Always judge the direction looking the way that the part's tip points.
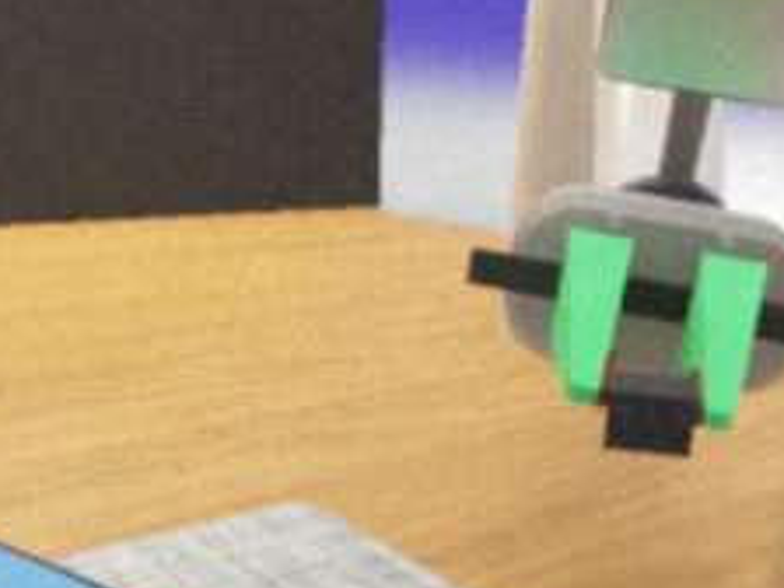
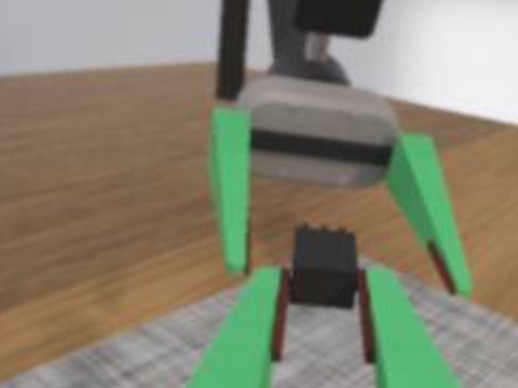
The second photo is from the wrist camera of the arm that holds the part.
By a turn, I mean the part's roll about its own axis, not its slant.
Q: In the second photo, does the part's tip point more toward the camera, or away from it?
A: Away
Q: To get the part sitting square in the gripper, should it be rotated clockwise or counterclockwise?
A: Counterclockwise
